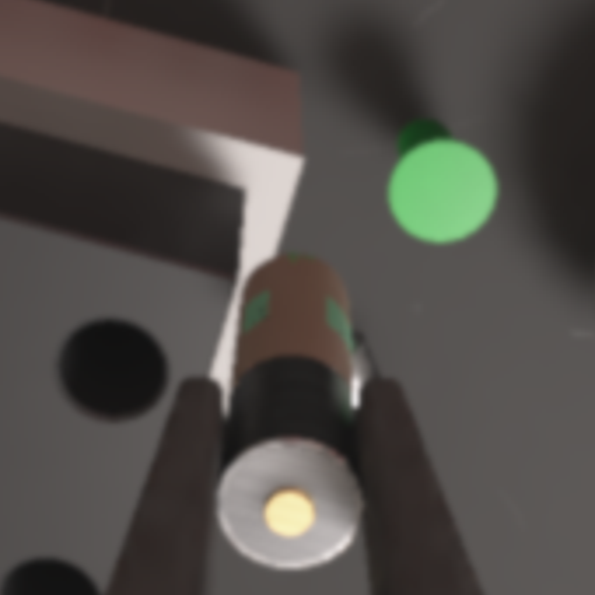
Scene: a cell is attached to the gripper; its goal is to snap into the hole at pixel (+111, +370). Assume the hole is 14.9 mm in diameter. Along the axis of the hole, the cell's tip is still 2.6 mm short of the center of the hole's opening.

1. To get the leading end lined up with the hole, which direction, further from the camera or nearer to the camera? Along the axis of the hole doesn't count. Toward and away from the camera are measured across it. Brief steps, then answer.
Leading end at (293,301), hole at (111,370)
Gap along the axis ≈ 2.6 mm
Pushed straight in, it lands at (293,294)
Its miss has a component of 100.4 px nearer to the camera
Scale that way ≈ 6.7 px/mm
Offset = 100.4 / 6.7 = 15.0 mm
Answer: further
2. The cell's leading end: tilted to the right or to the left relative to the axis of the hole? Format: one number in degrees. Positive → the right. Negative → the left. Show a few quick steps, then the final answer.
Leading end at (293,301)
50 mm back along its center line: (289,506)
If it were straight, that would be at (297,507)
The difference has a component of 8.1 px to the left
At about 10.35 px/mm, that's 8.1 / 10.35 = 0.8 mm
Its back end leans asin(0.8 / 50) = 1° that way, so its leading end points to the right
Answer: 1
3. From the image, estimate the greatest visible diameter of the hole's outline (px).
108
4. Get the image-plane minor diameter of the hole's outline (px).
96
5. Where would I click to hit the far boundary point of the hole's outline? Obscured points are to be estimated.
(105,417)
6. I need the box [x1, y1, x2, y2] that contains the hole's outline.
[57, 321, 164, 418]
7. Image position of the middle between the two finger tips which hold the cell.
(289,423)
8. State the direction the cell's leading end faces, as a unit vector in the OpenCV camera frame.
[0.04, -0.33, 0.94]
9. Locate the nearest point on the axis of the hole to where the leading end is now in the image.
(108,379)
